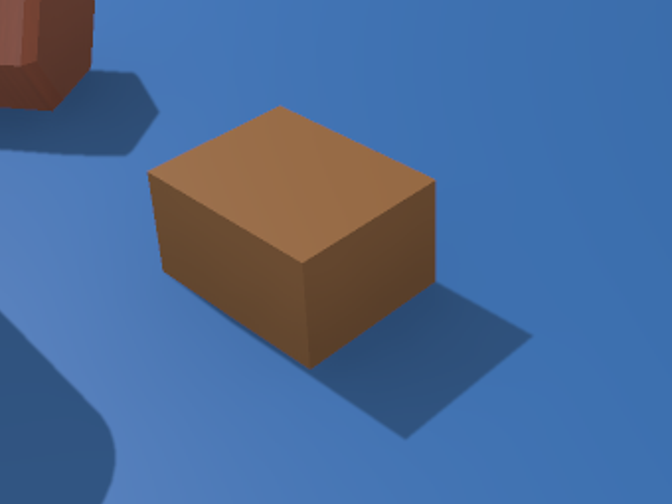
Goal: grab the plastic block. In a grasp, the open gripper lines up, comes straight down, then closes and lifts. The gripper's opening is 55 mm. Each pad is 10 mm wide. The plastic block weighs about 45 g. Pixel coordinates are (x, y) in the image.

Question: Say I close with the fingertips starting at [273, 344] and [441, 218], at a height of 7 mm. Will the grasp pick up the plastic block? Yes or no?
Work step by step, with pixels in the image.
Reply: Way in: clear.
The fingers overlap it by 19 mm from their tips.
Width at the pads: 38 mm
Once gripped, the pads press on it head-on.
Weight: about 45 g
Center of mass: [293, 227], 19 mm horizontally from the middle of where it's gripped
The pads can hold that.
Answer: Yes
